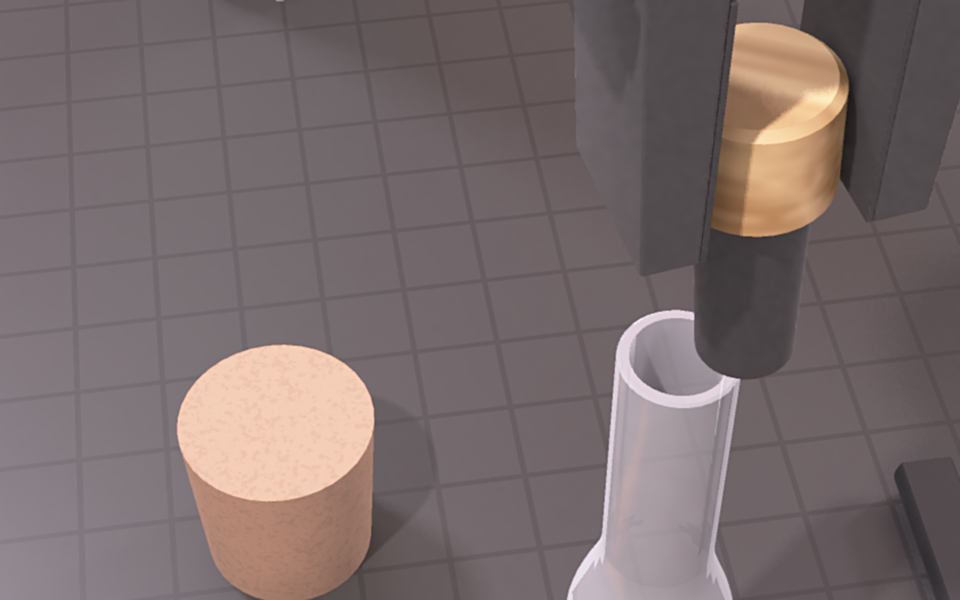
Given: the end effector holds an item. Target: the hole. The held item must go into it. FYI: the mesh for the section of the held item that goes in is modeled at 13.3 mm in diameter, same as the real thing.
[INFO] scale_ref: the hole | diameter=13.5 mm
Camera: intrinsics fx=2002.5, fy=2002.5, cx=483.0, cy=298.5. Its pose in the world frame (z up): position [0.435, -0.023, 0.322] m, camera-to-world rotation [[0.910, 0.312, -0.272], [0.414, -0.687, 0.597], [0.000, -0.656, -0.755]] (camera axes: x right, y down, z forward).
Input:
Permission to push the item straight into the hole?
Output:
Not yet. Swing the item's top 3° to the right, pivoting on its tip. Move the item 7.8 mm to the left and 13.0 mm further from the camera. Then push it straight in.
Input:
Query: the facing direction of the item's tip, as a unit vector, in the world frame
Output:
[0.06, 0.02, -1.00]
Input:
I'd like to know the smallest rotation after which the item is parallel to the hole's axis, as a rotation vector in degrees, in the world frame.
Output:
[-1, 3, 0]
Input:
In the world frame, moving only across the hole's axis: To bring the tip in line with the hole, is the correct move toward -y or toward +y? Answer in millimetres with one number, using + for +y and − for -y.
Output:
+10.6
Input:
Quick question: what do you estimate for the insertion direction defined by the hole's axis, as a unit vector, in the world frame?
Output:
[0.00, 0.00, -1.00]
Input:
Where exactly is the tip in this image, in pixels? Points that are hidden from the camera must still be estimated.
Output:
(744, 340)
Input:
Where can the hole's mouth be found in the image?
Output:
(679, 356)
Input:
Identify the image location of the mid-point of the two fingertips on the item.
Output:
(749, 175)
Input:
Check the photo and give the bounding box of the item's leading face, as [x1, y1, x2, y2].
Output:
[694, 303, 794, 379]
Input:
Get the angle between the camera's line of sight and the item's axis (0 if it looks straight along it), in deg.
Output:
40
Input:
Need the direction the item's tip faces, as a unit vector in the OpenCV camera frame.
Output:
[0.06, 0.66, 0.75]
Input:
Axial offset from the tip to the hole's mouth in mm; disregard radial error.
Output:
20.2 mm
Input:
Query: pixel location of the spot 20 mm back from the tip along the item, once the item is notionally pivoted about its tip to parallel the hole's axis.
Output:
(761, 228)
